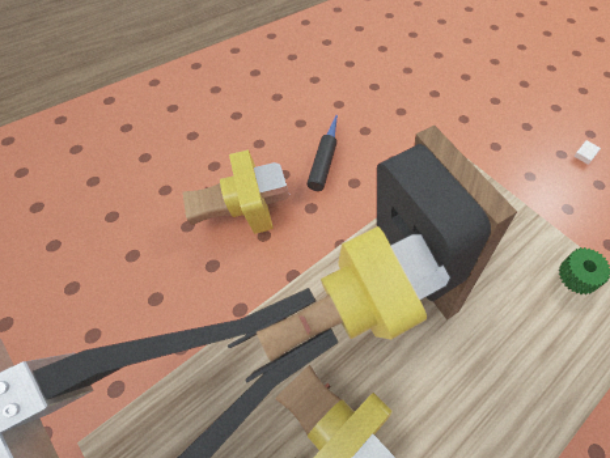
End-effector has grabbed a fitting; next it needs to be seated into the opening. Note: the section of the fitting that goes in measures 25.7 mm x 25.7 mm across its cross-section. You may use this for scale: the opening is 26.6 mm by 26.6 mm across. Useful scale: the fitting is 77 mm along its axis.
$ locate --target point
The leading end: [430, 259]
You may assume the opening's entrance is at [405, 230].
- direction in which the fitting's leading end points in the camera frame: [0.87, -0.44, 0.25]
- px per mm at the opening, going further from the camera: 0.7
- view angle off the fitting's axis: 72°
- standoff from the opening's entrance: 5.7 mm
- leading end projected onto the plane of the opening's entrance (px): [440, 252]
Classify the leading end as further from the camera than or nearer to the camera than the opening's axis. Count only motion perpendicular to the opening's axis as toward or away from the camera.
nearer
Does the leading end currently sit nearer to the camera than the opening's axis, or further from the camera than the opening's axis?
nearer
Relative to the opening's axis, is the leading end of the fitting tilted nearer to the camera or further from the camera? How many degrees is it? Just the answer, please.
nearer, 3°
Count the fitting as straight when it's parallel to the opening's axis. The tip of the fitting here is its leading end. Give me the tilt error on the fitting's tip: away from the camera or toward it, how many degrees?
Toward the camera, 3°
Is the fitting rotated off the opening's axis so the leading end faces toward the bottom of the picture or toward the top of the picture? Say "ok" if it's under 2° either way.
down
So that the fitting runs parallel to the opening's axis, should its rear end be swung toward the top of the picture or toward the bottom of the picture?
down
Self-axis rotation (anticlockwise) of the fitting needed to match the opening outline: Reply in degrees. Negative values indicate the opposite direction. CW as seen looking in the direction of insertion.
18
